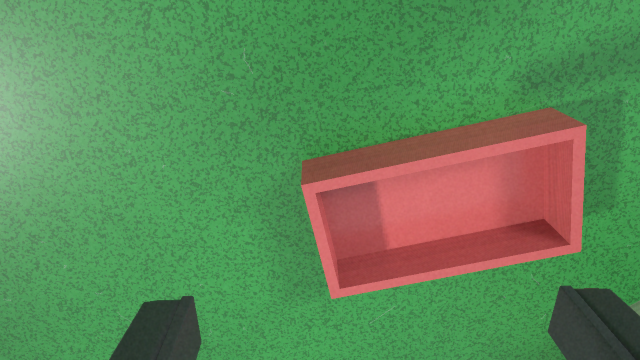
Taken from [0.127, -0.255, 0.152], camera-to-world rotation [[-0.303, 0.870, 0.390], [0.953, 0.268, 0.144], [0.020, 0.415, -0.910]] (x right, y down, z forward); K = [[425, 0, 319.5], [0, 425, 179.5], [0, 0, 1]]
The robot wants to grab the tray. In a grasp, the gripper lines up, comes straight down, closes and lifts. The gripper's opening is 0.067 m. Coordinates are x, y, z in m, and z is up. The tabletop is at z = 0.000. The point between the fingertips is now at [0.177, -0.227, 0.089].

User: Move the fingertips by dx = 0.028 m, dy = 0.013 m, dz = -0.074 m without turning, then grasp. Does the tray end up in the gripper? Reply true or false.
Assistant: true

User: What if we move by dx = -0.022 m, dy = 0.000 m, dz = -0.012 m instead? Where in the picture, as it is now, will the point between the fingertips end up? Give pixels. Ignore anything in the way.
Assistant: [407, 183]

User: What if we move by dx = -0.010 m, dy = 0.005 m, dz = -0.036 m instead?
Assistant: [387, 190]

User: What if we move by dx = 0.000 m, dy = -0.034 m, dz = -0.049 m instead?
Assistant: [240, 166]
